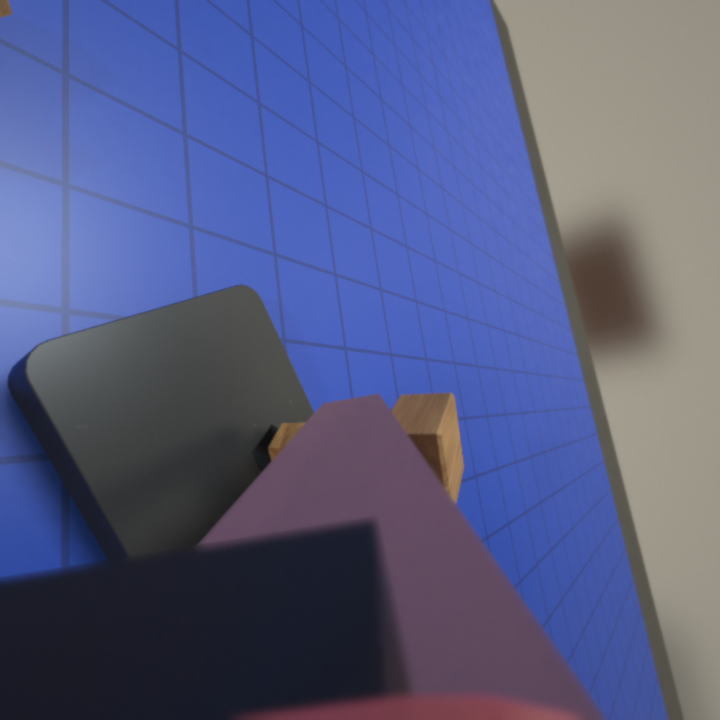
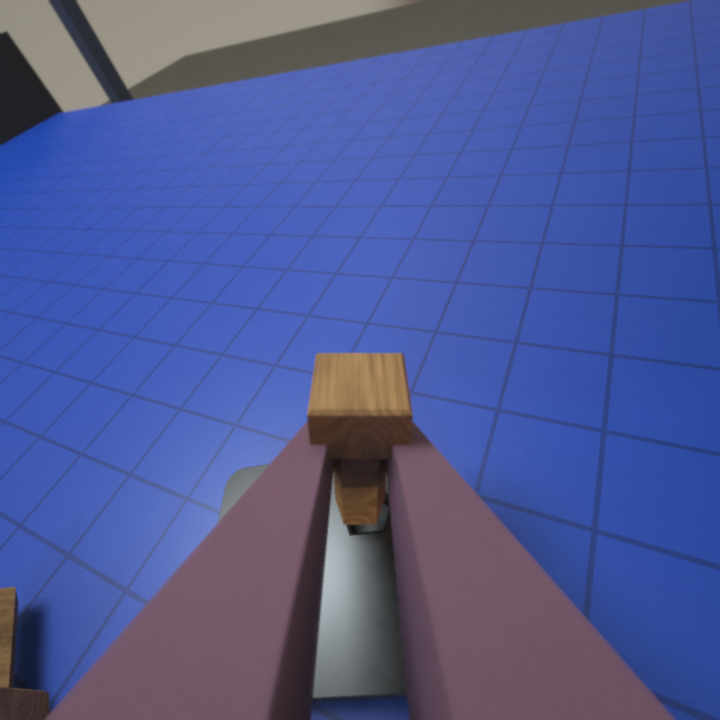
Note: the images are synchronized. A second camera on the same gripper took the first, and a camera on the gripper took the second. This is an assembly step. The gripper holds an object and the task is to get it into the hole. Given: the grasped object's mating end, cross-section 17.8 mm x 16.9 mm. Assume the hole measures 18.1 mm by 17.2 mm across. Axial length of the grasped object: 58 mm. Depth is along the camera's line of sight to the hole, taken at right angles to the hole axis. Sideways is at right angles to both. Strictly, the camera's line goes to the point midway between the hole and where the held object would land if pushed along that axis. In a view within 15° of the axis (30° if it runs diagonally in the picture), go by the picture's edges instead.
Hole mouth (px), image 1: [277, 455]
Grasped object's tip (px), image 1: [281, 450]
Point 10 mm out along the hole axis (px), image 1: [296, 452]
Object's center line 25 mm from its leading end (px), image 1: [348, 451]
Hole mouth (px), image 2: [366, 509]
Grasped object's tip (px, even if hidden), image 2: [360, 507]
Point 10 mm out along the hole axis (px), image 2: [359, 497]
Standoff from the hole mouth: 3.4 mm
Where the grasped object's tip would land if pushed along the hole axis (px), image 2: [362, 510]
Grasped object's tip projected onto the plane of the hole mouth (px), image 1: [274, 451]
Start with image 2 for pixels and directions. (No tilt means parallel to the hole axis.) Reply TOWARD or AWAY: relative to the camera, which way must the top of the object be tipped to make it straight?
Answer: TOWARD
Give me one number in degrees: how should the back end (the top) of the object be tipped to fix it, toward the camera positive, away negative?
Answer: +4°
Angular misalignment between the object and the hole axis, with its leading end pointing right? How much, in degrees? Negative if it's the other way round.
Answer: -18
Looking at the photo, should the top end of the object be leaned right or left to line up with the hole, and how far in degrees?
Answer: Left, 18°
